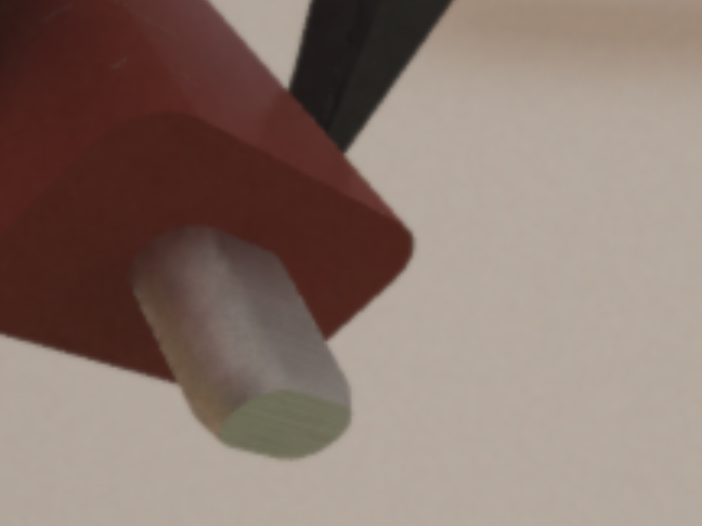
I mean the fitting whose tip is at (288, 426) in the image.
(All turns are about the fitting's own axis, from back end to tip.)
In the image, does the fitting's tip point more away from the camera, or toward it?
Toward

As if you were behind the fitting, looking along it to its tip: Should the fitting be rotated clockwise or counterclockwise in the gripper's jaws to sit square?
Clockwise
